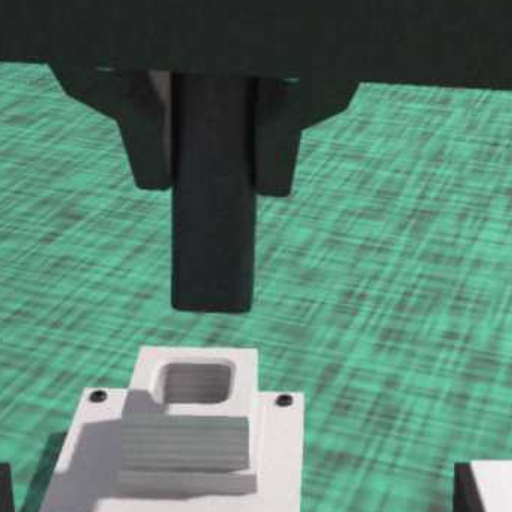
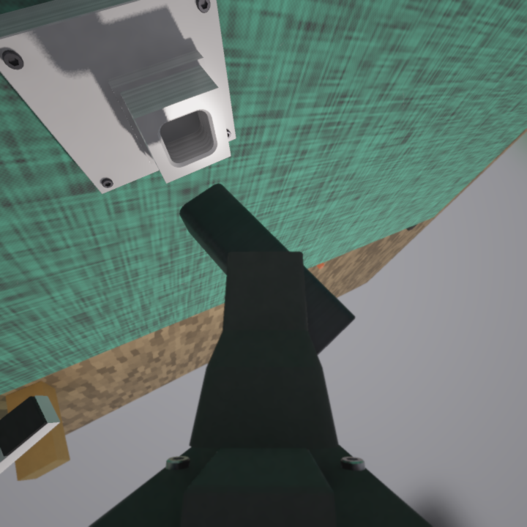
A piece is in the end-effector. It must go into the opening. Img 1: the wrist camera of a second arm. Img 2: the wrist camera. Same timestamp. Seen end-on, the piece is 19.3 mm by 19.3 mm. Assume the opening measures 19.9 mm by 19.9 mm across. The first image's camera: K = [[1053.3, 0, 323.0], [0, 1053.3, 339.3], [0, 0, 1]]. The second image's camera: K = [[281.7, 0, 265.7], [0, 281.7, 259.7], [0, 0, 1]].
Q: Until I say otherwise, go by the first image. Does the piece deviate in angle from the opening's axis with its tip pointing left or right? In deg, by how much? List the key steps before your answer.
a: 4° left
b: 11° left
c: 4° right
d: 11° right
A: Tip at x=213, y=300
50 mm back along its center line: x=217, y=92
If it were straight, that would be at x=205, y=102
The difference has a component of 13.8 px right
At about 4.48 px/mm, that's 13.8 / 4.48 = 3.1 mm
Its rear end leans asin(3.1 / 50) = 4° that way, so its tip points left
Answer: a
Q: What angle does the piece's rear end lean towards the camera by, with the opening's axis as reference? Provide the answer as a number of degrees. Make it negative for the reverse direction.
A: -11
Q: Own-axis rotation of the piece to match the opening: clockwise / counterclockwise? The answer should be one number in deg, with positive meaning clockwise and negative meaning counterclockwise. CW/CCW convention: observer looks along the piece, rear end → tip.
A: +1
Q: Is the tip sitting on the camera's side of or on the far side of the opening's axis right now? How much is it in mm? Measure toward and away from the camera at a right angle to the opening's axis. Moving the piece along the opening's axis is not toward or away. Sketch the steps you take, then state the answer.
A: The first image: tip at x=213, y=300, opening at x=192, y=379
The second image: tip at x=204, y=209, opening at x=190, y=140
Let g be the gap along the axis, d the offset away from the first image's camera, and s the offset to the right in the first image
s ≈ 6.2 mm
In the first image it looks 19.0 mm out along the axis: 0.83 g + 0.55 d - 0.01 s = 19.0
In the second image it looks -9.7 mm across the axis (right is positive): 1.0 d - 0.1 s = -9.7
Solving: g = 29.0 mm, d = -9.1 mm
Answer: camera's side, 9.1 mm
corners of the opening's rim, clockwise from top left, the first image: x=160, y=358, x=233, y=360, x=226, y=401, x=149, y=400
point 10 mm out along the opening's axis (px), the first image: x=190, y=347
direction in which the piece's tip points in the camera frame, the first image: [-0.06, 0.94, 0.35]
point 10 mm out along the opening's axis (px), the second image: x=200, y=155
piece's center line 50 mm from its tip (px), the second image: x=294, y=305
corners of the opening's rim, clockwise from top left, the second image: x=157, y=127, x=207, y=109, x=216, y=150, x=174, y=167
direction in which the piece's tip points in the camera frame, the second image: [-0.66, -0.68, 0.31]
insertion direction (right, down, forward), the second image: [-0.50, -0.77, 0.39]
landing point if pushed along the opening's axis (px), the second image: x=176, y=161
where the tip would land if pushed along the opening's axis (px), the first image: x=217, y=397
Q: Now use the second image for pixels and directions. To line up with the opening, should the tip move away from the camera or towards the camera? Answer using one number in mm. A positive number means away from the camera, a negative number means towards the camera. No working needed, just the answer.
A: -5.8
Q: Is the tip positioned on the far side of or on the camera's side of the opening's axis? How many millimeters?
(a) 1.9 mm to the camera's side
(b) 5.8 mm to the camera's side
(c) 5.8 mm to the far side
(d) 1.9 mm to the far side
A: c
